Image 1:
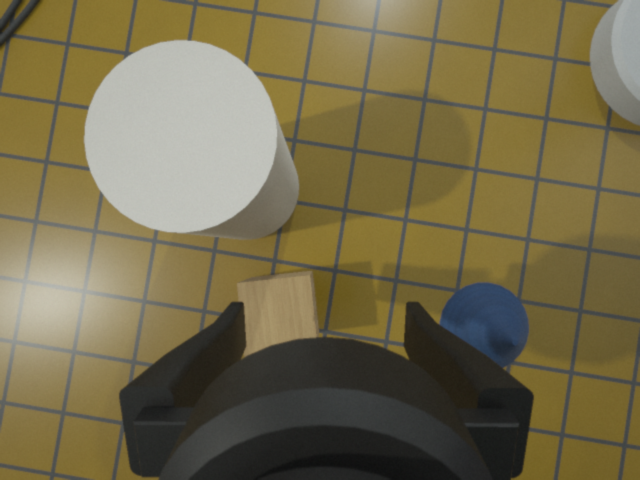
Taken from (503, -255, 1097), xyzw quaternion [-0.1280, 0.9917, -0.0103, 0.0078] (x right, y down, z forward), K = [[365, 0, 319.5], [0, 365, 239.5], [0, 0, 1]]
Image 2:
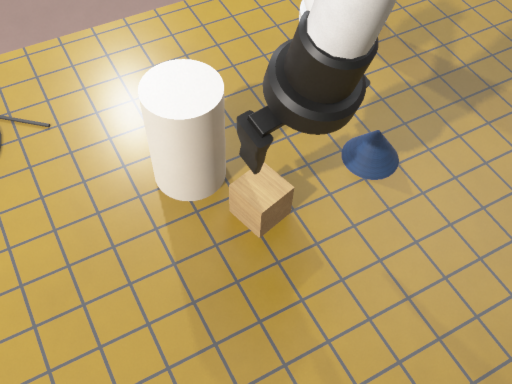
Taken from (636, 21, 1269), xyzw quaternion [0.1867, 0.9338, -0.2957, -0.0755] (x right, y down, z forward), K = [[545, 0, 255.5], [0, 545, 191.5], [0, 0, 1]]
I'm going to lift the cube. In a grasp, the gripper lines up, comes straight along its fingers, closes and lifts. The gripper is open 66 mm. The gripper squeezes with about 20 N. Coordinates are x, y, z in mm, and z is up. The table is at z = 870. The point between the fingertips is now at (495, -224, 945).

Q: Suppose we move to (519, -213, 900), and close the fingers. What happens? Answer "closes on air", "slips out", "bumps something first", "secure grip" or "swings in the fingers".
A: secure grip

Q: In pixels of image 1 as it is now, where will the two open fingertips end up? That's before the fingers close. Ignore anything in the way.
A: (214, 317) and (336, 317)
